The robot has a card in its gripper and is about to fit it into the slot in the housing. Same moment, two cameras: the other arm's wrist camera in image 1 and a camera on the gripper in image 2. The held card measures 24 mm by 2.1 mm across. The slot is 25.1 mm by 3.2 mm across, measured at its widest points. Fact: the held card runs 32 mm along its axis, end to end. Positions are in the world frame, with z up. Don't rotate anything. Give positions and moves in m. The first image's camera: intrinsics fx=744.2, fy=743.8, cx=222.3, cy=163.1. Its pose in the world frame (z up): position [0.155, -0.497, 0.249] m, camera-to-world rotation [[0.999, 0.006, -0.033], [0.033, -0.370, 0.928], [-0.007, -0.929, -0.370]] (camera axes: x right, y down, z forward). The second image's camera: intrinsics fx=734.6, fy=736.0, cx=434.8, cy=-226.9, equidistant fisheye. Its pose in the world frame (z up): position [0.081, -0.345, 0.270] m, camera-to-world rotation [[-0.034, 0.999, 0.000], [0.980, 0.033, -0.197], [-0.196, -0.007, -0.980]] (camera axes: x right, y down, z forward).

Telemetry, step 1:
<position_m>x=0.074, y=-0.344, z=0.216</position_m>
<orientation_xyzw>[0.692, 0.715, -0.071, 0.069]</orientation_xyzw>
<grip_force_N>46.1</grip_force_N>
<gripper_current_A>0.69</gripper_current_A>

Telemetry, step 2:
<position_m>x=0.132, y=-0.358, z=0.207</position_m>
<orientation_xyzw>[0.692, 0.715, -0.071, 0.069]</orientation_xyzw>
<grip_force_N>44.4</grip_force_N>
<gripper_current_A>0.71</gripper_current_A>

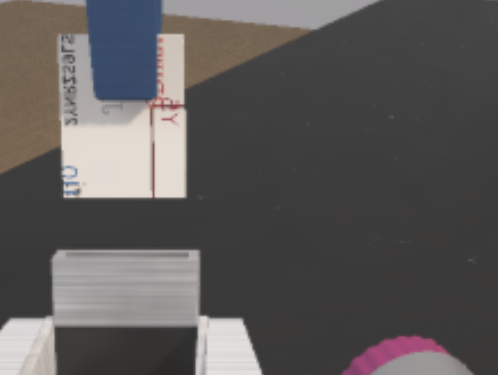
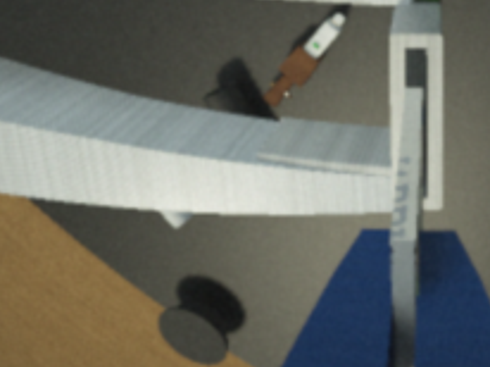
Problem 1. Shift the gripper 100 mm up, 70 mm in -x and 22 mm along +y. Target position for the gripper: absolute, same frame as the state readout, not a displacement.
x=0.062, y=-0.336, z=0.307
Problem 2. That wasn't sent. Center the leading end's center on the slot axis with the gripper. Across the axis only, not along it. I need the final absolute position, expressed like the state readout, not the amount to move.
x=0.132, y=-0.358, z=0.207
